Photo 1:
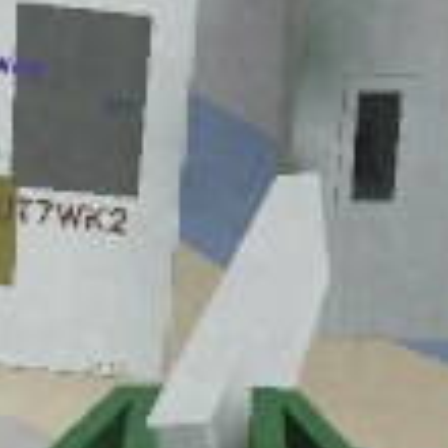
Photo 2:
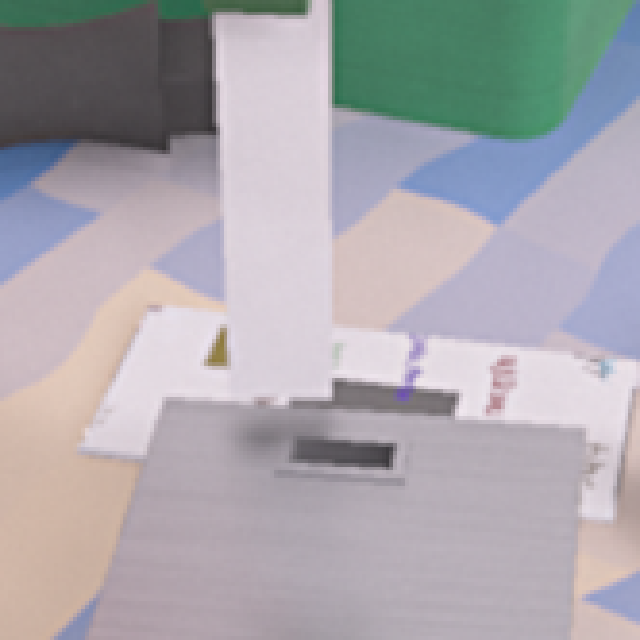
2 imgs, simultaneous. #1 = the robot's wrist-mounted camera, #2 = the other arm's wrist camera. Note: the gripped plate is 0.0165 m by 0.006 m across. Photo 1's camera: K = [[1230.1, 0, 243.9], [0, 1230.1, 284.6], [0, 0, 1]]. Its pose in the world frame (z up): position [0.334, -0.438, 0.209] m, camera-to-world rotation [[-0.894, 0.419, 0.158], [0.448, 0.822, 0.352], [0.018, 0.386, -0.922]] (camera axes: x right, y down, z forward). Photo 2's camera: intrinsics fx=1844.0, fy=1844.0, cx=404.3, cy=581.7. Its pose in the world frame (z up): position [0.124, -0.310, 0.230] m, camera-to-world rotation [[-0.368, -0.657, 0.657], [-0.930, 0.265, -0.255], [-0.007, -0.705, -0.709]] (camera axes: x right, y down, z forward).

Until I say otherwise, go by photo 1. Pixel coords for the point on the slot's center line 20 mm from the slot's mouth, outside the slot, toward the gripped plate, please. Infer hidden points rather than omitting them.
(393, 190)

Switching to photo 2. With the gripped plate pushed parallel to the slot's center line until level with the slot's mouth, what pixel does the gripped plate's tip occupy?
(282, 407)

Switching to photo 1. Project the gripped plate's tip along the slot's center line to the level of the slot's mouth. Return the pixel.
(302, 219)

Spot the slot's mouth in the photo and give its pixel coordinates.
(376, 147)

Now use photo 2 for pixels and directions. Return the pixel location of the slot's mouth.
(342, 452)

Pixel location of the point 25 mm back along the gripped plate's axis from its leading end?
(278, 249)

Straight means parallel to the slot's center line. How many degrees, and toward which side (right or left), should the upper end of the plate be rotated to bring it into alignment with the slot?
2° to the left

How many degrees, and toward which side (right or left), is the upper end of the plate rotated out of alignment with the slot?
2° to the right

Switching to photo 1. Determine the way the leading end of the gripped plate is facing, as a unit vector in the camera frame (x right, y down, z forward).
[0.18, -0.38, 0.91]

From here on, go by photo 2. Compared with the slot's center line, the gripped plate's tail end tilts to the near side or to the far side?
far side

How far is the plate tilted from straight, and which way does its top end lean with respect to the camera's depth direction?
11 degrees, top end away from the camera

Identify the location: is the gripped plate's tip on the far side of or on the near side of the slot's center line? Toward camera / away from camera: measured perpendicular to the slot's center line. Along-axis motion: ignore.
far side

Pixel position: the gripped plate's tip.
(281, 391)

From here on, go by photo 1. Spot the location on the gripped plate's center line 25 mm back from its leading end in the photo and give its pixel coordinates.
(277, 291)

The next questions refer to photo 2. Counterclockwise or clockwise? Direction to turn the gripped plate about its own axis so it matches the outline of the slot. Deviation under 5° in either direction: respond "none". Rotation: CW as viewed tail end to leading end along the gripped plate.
clockwise

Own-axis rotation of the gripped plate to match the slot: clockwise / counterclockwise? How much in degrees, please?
clockwise, 9°

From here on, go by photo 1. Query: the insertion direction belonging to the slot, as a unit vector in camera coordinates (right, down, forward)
[-0.02, -0.39, 0.92]

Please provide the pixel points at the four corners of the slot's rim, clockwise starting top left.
(358, 90), (402, 91), (393, 202), (350, 201)

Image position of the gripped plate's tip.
(304, 227)

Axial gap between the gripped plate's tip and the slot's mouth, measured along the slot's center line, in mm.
3.4 mm

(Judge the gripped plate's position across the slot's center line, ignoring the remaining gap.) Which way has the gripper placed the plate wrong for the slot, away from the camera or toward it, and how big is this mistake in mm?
Away from the camera, 7.6 mm.

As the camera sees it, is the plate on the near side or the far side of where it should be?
the far side
